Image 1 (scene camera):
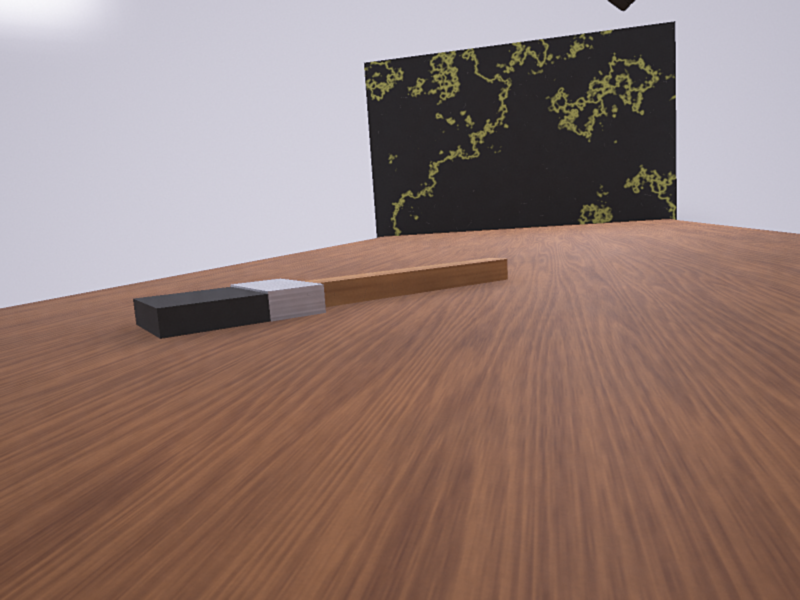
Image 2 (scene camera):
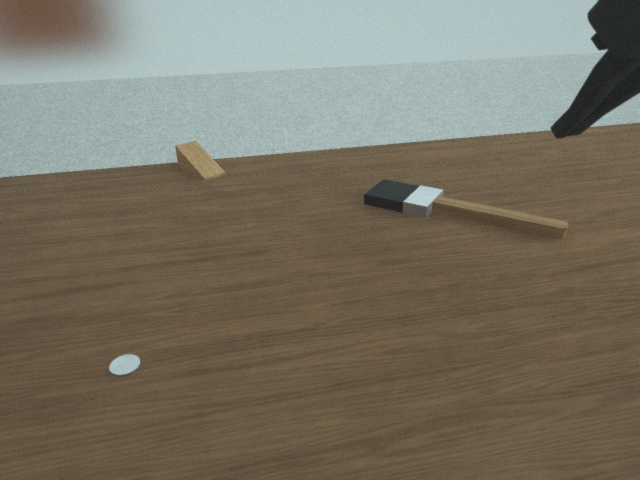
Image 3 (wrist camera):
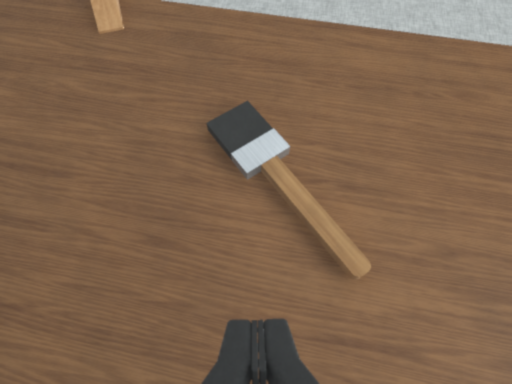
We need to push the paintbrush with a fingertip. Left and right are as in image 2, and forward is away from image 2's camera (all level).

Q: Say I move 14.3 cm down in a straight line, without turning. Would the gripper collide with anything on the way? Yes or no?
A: Yes
